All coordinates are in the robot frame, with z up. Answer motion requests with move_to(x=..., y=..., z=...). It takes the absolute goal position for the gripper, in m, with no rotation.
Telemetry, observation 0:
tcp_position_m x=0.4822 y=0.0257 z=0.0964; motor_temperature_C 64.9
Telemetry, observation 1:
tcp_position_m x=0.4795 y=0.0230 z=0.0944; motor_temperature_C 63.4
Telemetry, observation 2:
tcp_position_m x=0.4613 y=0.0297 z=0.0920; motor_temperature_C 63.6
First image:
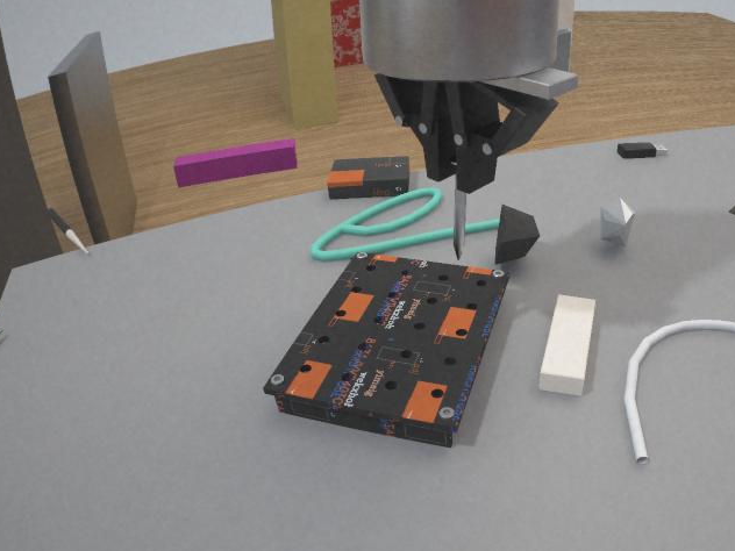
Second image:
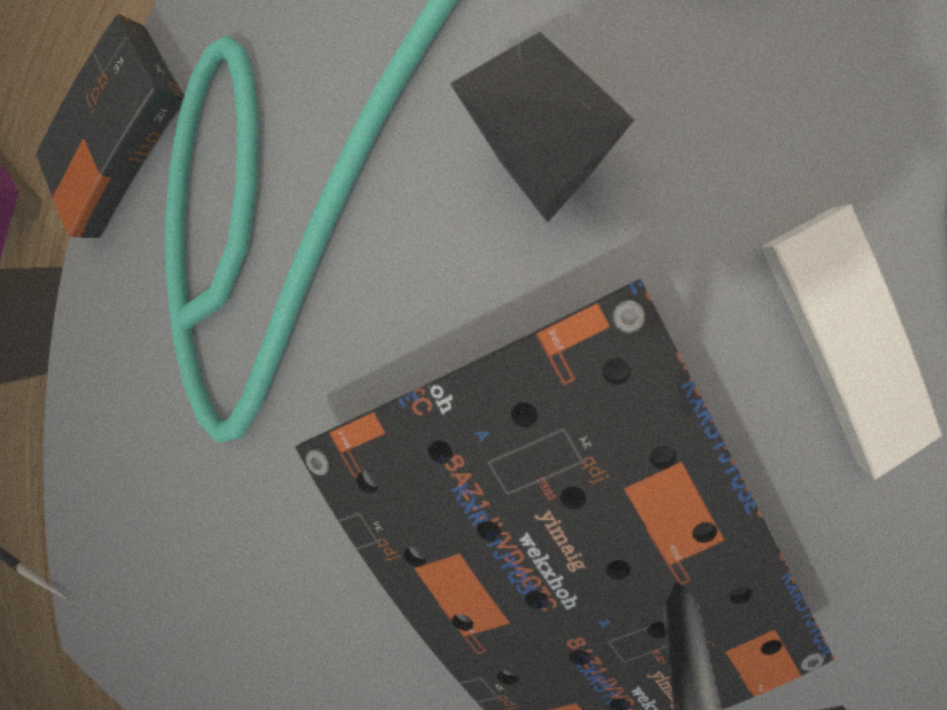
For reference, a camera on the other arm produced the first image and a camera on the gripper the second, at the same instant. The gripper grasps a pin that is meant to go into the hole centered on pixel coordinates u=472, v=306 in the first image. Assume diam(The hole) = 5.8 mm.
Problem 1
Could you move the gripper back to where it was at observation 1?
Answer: move_to(x=0.4795, y=0.0230, z=0.0944)
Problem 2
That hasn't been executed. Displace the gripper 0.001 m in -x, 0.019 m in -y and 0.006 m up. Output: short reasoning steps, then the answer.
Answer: Now at x=0.4613 y=0.0297 z=0.0920
Move by x=-0.0010 y=-0.0190 z=0.0060
x: 0.4613 - 0.0010 = 0.4603
y: 0.0297 - 0.0190 = 0.0107
z: 0.0920 + 0.0060 = 0.0980
=> move_to(x=0.4603, y=0.0107, z=0.0980)
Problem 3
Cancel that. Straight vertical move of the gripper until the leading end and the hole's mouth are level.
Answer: move_to(x=0.4613, y=0.0297, z=0.0587)
